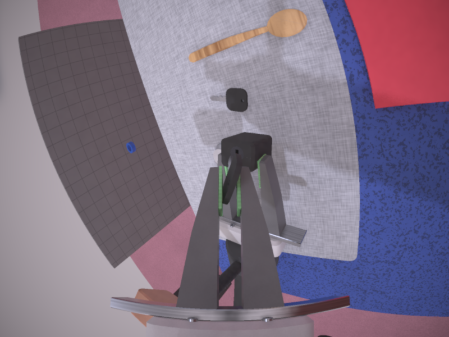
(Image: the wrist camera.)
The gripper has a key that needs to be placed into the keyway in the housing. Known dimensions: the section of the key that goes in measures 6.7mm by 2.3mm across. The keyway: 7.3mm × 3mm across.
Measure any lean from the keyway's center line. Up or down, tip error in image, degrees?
Up 17°

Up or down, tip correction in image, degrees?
Down 17°

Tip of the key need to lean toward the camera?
Yes

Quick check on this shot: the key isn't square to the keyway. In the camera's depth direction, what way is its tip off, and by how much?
Away from the camera, 30°
